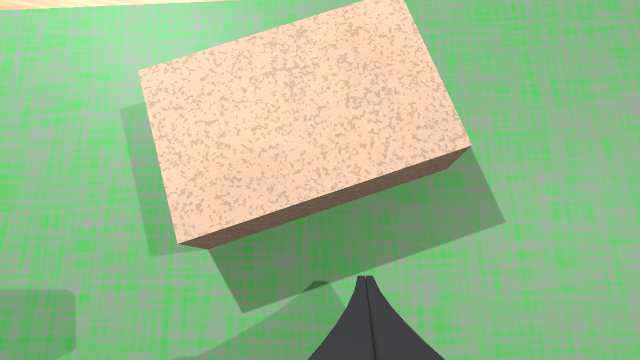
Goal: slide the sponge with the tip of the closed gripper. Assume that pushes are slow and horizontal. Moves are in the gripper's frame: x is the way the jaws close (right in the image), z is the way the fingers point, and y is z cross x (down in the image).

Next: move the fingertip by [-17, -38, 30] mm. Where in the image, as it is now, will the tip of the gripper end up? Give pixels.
[313, 159]

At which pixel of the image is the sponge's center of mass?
[300, 122]

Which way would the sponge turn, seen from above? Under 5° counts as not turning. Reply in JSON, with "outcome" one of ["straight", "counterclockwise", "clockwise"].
{"outcome": "straight"}
